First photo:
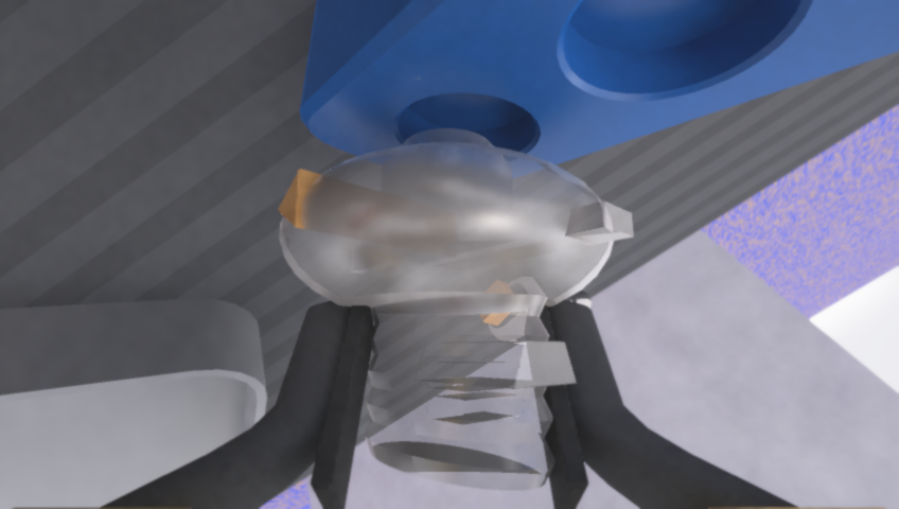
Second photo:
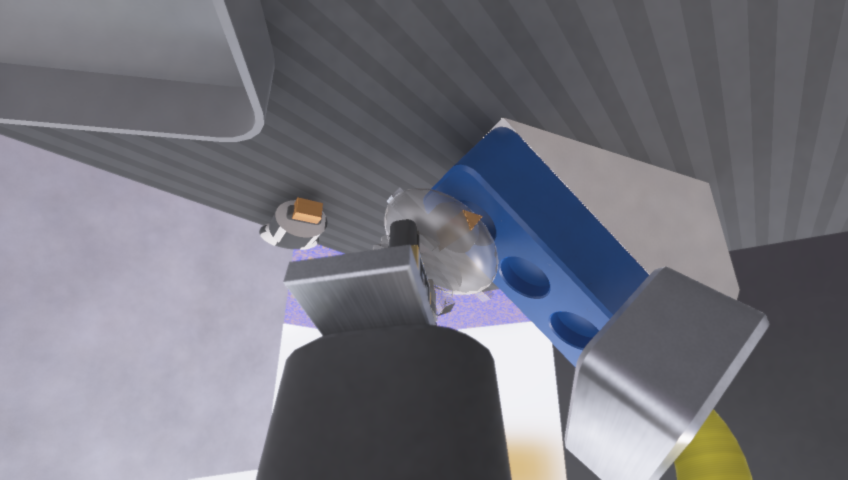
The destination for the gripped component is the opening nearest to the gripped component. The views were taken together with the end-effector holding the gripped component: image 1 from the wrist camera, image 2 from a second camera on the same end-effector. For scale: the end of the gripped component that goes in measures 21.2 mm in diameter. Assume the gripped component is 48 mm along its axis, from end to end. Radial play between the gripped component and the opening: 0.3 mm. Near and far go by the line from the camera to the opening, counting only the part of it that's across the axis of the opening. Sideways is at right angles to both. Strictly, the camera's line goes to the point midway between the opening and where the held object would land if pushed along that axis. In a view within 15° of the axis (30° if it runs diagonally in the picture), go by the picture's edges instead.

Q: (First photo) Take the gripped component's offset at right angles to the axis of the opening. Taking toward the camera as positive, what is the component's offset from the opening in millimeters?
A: -4 mm
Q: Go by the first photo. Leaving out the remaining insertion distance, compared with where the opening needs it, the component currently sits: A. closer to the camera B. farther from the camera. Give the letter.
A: B
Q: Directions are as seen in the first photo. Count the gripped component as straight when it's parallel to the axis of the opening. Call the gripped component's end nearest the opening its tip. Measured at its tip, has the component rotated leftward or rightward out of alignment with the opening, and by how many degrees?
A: Leftward, 3.5°
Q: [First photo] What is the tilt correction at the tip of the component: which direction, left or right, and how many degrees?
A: Right, 3.5°
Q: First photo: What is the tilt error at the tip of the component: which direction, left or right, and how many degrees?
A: Left, 3.5°
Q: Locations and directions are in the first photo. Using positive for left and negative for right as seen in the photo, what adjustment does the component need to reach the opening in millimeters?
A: -3 mm
